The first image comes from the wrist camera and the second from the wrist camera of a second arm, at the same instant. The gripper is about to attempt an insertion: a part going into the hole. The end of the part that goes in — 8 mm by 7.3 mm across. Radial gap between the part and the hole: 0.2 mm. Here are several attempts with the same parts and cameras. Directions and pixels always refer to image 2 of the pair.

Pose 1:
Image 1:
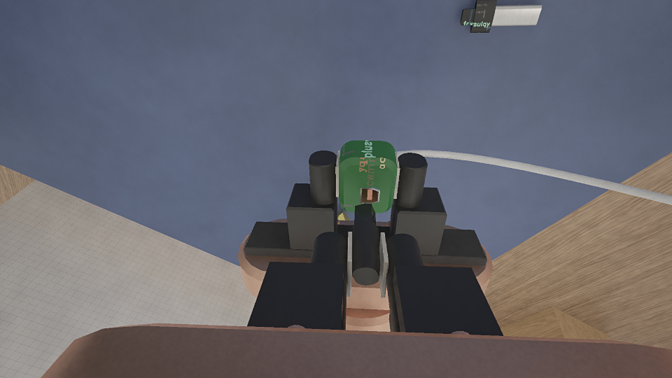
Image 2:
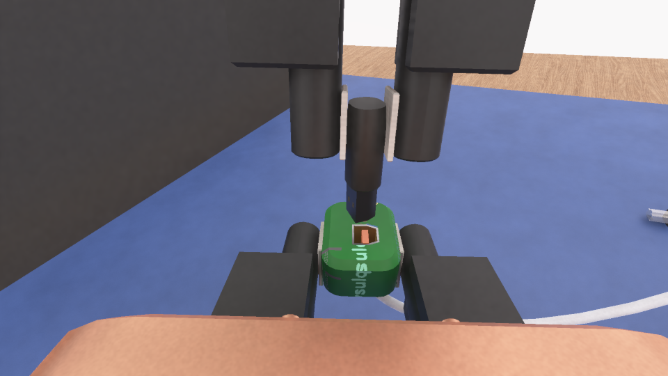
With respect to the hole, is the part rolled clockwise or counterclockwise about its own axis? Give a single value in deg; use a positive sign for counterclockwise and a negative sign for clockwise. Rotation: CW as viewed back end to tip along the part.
22
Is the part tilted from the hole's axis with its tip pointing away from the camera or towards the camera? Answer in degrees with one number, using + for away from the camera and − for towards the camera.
-3
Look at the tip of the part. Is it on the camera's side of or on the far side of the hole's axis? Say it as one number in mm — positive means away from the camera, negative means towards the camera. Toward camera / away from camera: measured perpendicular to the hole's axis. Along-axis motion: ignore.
-0.3

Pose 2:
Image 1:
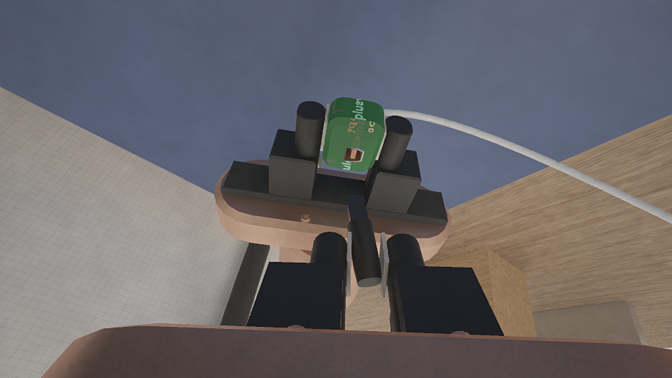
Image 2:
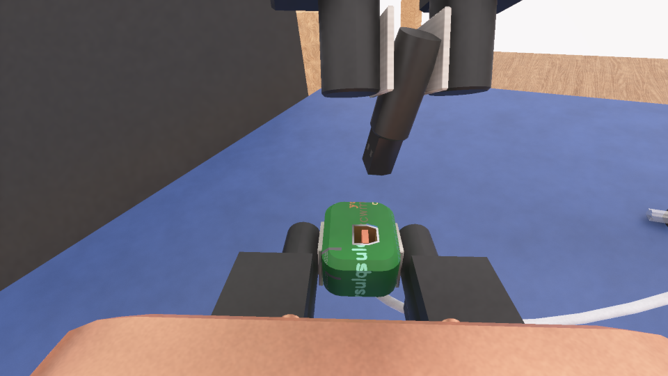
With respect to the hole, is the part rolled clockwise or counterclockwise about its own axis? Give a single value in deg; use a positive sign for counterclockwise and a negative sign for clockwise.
10
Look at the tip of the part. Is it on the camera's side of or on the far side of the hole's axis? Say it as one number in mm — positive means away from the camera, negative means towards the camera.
0.9
